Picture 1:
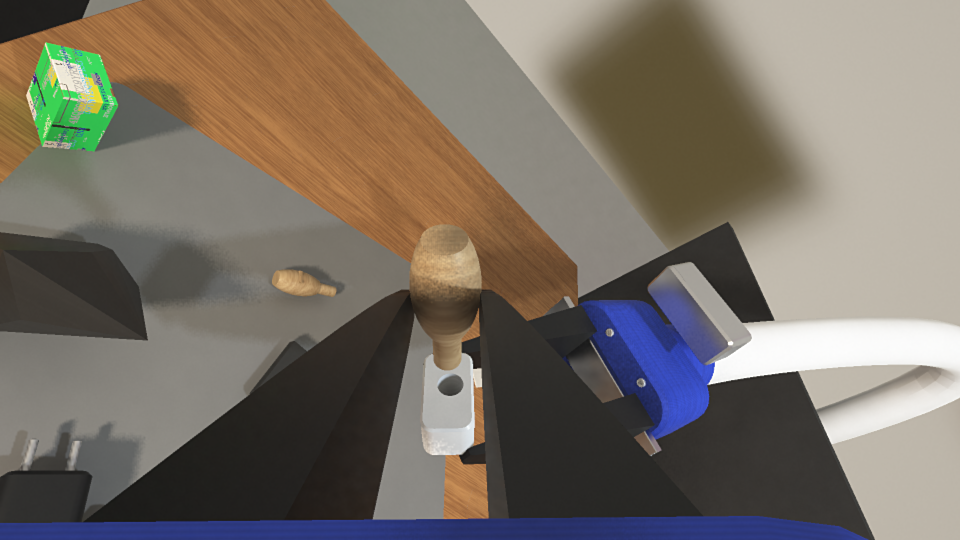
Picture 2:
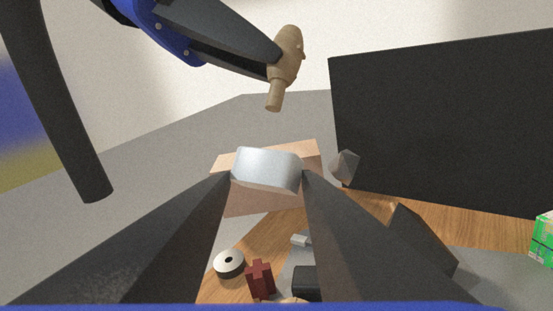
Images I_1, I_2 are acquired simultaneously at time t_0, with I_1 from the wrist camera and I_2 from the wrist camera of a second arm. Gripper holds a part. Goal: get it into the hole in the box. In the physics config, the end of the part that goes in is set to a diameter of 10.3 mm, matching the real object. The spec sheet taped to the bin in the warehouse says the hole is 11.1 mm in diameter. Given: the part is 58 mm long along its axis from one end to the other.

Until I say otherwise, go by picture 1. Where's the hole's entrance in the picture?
[450, 384]

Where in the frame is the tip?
[447, 359]

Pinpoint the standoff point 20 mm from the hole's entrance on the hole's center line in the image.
[449, 356]

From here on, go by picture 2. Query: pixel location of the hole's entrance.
[273, 153]

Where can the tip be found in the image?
[272, 109]

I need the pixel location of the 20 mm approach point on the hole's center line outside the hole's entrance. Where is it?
[281, 122]

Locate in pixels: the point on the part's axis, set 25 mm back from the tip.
[281, 74]

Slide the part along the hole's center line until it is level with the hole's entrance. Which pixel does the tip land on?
[261, 152]

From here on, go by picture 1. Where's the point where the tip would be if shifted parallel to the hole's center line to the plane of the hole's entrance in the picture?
[449, 401]

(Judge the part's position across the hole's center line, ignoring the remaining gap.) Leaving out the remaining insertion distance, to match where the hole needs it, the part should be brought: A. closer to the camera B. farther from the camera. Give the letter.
B

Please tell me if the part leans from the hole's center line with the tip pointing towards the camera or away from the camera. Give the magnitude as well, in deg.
1° away

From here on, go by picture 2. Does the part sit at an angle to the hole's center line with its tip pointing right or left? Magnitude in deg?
1° right
